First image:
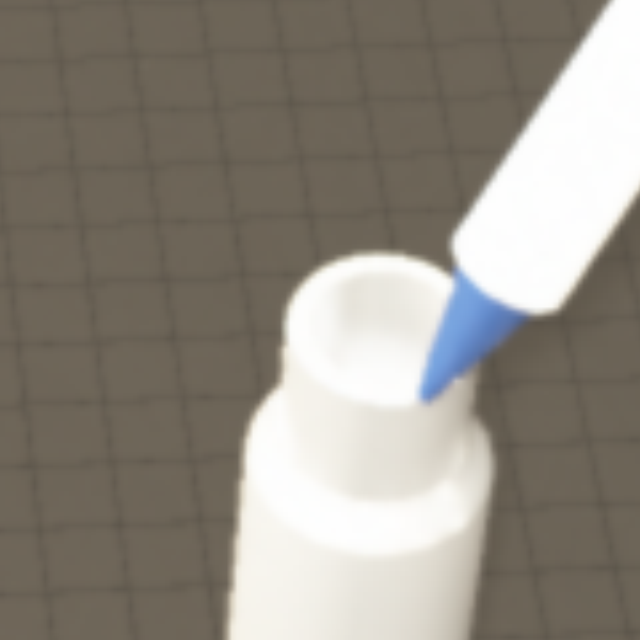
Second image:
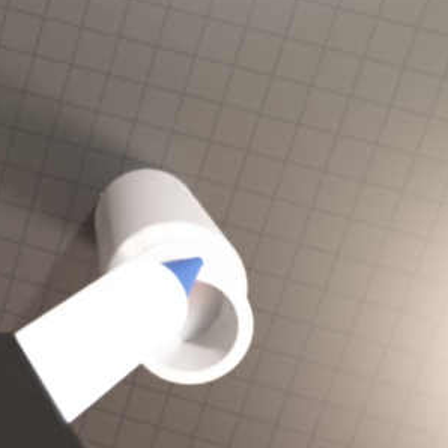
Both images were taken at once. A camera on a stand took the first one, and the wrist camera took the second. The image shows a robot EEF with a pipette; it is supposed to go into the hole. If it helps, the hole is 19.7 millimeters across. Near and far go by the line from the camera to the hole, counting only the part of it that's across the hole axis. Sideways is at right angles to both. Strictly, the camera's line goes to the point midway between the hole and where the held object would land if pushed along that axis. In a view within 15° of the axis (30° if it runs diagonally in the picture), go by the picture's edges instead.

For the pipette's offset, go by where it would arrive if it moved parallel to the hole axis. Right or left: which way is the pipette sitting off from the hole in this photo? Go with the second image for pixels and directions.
right
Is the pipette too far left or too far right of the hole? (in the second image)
right
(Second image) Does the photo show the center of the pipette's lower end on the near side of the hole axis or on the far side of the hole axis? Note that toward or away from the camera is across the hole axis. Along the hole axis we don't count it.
Near side
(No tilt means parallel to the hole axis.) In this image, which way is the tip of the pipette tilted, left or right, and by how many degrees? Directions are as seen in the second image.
Right, 33 degrees
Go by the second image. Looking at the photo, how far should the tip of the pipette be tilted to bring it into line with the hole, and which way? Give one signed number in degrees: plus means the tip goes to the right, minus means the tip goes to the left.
-33°
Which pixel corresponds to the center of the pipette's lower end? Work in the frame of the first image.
(422, 398)
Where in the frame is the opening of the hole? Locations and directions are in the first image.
(386, 326)
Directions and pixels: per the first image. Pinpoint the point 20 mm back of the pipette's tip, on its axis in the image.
(505, 274)
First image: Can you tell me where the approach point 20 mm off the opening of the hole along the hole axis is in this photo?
(398, 221)
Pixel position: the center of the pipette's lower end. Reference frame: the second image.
(198, 261)
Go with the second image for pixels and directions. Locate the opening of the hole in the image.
(189, 326)
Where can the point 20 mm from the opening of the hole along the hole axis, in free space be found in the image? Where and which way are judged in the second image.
(203, 362)
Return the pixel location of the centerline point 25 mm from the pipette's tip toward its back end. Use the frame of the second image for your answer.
(134, 308)
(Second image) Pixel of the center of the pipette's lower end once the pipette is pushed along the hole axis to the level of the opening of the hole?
(197, 258)
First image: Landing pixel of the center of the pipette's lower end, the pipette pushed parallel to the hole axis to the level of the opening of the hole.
(420, 408)
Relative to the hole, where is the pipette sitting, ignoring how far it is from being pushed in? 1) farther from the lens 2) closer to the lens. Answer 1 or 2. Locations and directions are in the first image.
2
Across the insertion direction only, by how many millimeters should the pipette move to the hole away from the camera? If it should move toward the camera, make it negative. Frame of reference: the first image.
+12.7 mm
